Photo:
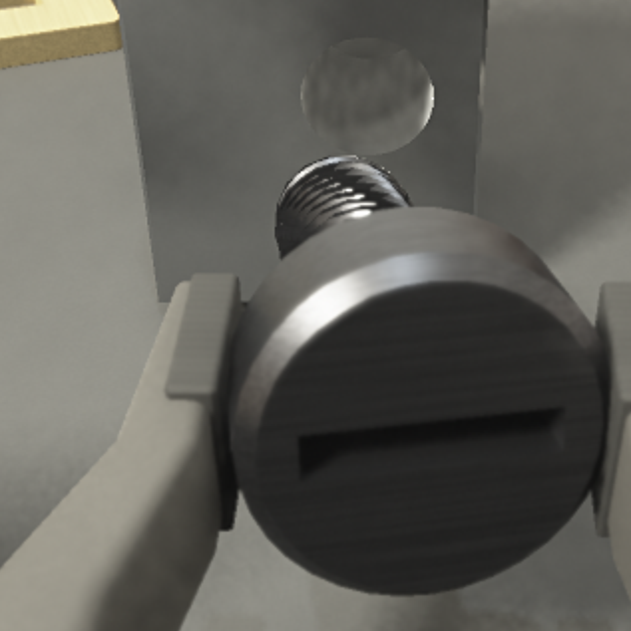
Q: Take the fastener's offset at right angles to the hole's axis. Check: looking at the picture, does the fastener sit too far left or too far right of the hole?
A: Too far left

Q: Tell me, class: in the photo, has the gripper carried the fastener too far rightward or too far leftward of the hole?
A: It has carried it too far leftward.

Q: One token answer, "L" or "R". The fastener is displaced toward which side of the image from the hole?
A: L

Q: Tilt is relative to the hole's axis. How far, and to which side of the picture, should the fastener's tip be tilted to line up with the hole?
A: 9° to the right

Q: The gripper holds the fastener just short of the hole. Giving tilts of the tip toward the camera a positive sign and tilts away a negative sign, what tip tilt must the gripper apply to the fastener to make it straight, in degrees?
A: +15°

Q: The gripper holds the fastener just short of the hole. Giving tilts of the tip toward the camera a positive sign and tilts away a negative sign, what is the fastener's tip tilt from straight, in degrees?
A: -15°

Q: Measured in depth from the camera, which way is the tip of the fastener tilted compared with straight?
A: Away from the camera

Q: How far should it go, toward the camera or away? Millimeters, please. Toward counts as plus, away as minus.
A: +4.5 mm

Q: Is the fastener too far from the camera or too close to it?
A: Too far from the camera, by 4.5 mm.

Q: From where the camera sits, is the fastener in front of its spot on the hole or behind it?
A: behind
